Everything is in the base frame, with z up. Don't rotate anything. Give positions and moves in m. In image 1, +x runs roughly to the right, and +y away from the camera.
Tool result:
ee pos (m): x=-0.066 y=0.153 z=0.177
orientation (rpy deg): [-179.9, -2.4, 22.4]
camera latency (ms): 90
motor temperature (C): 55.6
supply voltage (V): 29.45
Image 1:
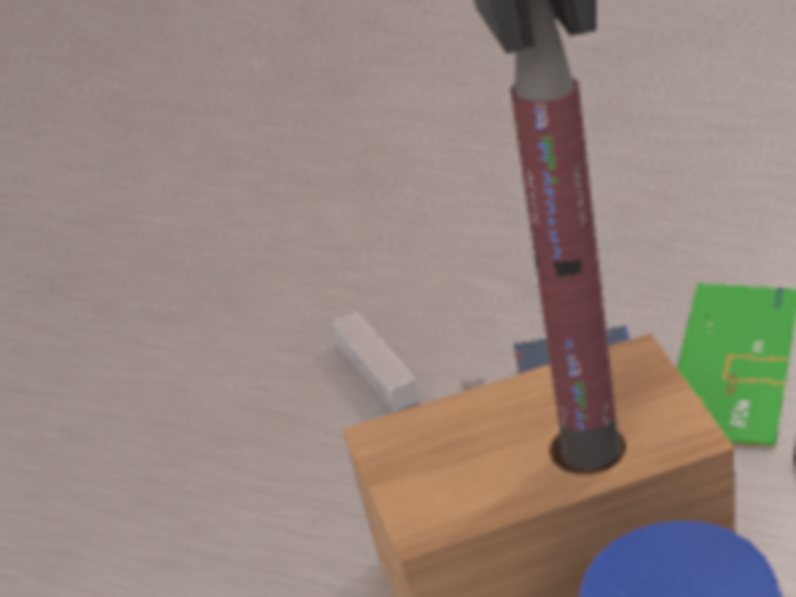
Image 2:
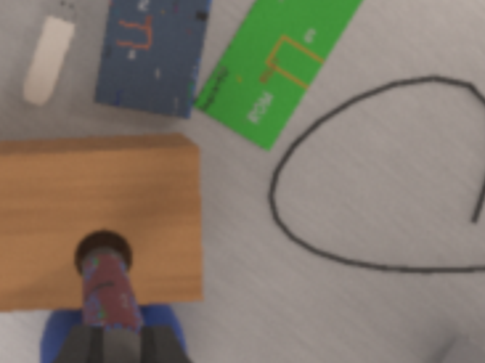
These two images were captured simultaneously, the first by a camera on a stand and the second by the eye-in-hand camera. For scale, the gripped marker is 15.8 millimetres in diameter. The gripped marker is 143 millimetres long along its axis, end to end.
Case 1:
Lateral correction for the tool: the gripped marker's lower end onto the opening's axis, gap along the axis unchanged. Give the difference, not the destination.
x=-0.001 y=0.003 z=0.000
